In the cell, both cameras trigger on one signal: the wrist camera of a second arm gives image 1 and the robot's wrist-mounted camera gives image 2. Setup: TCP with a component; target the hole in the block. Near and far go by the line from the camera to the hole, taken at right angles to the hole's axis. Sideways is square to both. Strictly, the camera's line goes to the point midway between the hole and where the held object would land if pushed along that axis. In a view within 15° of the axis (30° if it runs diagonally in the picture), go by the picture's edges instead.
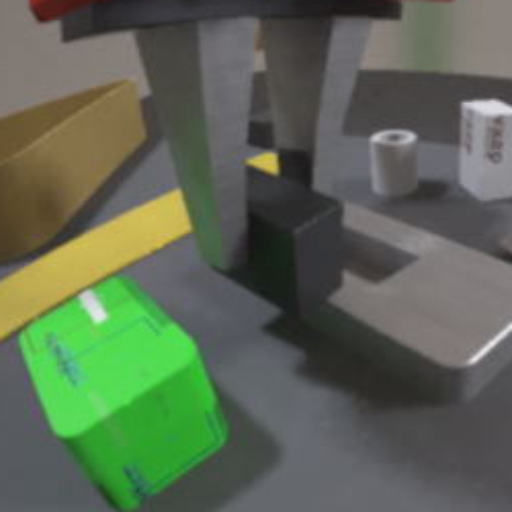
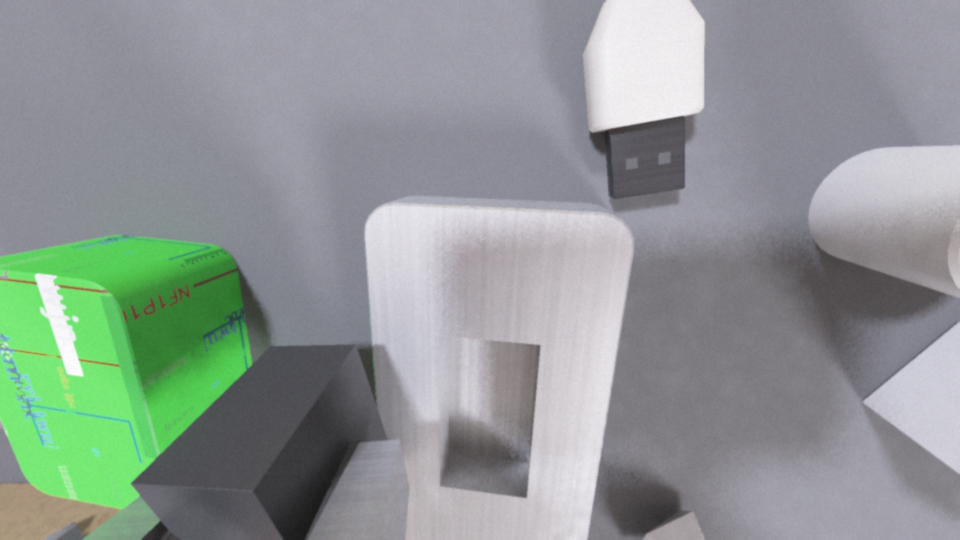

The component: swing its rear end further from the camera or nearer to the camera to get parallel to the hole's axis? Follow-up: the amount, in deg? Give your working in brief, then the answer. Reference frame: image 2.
Leading end at (340, 415)
20 mm back along its center line: (279, 518)
If it were straight, that would be at (275, 504)
The difference has a component of 12.6 px further from the camera
At about 4.38 px/mm, that's 12.6 / 4.38 = 2.9 mm
Its rear end leans asin(2.9 / 20) = 8° that way, so its leading end points nearer to the camera
Final answer: nearer, 8 degrees
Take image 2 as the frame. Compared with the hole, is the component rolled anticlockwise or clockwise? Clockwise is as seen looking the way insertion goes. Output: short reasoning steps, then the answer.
Across its leading end, its midline runs from (303, 414) to (380, 416)
Matched to the hole, that would run from (301, 410) to (381, 420)
So it's rolled about 8° anticlockwise
Final answer: anticlockwise
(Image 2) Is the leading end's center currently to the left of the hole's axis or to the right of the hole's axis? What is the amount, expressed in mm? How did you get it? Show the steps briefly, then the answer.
Leading end at (340, 415), hole at (485, 422)
Gap along the axis ≈ 4.8 mm
Pushed straight in, it lands at (351, 400)
Its miss has a component of 131.3 px to the left
Scale that way ≈ 4.68 px/mm
Offset = 131.3 / 4.68 = 28.1 mm
Final answer: left, 28.1 mm
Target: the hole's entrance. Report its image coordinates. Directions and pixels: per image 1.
(354, 250)
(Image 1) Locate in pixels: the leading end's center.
(274, 277)
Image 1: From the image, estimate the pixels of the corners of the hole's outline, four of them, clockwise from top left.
(292, 245), (337, 223), (422, 257), (376, 285)
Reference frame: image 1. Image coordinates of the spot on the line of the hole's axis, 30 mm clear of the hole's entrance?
(347, 160)
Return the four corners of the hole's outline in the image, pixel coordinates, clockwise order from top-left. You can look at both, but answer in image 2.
(438, 335), (540, 344), (527, 498), (439, 486)
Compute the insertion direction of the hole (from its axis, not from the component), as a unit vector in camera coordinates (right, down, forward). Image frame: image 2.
[0.13, -0.30, 0.95]
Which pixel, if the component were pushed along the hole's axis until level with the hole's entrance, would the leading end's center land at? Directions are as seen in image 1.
(276, 291)
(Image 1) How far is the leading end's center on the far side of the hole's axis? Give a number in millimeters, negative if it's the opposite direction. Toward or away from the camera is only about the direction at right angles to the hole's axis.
-16.0
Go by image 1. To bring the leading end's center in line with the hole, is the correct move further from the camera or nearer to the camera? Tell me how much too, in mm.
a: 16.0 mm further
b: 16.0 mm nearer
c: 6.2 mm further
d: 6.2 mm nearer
a
